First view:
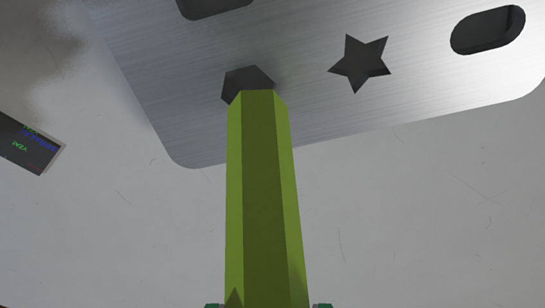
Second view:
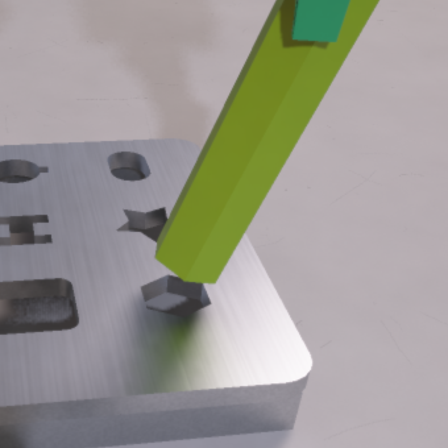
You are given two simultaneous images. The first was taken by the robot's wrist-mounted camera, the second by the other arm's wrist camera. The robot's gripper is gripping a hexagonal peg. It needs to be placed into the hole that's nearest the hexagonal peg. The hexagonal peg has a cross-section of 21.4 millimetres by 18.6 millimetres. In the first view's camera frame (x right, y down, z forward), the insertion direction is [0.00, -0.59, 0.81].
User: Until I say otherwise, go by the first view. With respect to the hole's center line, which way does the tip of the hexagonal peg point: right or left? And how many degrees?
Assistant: left, 5°
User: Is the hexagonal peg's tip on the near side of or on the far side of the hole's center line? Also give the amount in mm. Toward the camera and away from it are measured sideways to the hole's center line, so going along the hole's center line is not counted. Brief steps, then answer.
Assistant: The first view: tip at (257, 107), hole at (248, 91)
The second view: tip at (185, 262), hole at (175, 295)
Let g be the gap along the axis, d the offset away from the first view's camera, and s the offset to the right in the first view
s ≈ 3.8 mm
In the first view it looks 5.4 mm out along the axis: 0.45 g + 0.89 d - 0.03 s = 5.4
In the second view it looks 9.5 mm out along the axis: 0.83 g - 0.06 d + 0.56 s = 9.5
Solving: g = 9.0 mm, d = 1.6 mm
Answer: far side, 1.6 mm
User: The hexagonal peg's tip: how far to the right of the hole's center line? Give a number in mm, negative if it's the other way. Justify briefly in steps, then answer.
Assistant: Tip at (257, 107), hole at (248, 91)
Gap along the axis ≈ 9.0 mm
Pushed straight in, it lands at (257, 96)
Its miss has a component of 10.2 px right
Scale that way ≈ 2.69 px/mm
Offset = 10.2 / 2.69 = 3.8 mm
Answer: +3.8
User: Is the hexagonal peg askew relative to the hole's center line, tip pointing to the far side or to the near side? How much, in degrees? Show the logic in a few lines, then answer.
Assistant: Tip at (257, 107)
50 mm back along its center line: (264, 248)
If it were straight, that would be at (251, 212)
The difference has a component of 44.9 px to the far side
At about 2.61 px/mm, that's 44.9 / 2.61 = 17.2 mm
Its rear end leans asin(17.2 / 50) = 20° that way, so its tip points to the near side
Answer: near side, 20°
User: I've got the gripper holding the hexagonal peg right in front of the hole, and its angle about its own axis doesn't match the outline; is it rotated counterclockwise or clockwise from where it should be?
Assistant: It's rotated 15° clockwise from where it should be.
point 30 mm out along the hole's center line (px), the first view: (243, 136)
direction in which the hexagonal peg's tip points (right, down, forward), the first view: [-0.06, -0.84, 0.55]
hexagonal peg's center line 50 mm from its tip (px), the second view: (276, 92)
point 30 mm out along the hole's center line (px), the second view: (184, 198)
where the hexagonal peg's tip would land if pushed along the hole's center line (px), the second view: (183, 288)
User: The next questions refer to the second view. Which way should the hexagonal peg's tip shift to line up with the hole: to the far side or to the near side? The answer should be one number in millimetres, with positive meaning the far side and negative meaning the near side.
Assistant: -3.6
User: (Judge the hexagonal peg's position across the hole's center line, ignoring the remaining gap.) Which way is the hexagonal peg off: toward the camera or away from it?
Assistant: Away from the camera, 3.6 mm.
